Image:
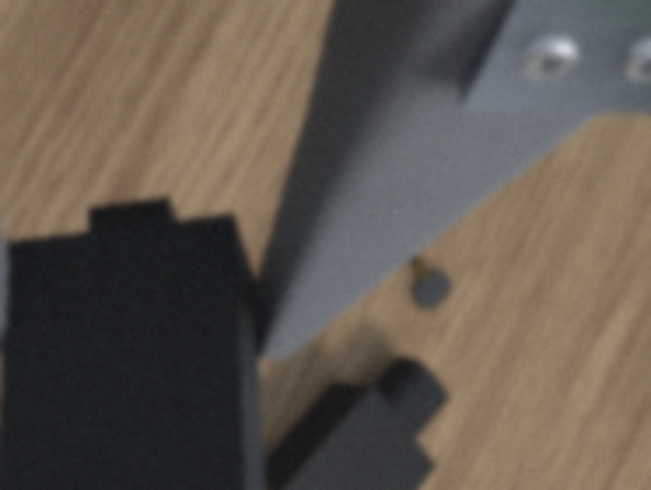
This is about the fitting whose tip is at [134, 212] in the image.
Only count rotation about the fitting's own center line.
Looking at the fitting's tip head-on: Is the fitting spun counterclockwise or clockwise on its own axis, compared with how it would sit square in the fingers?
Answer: clockwise
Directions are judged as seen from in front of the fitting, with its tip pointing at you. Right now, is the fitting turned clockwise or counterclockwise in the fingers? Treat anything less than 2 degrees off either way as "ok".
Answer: clockwise
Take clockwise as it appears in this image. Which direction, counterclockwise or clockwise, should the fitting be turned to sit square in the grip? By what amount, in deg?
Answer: clockwise, 15 degrees
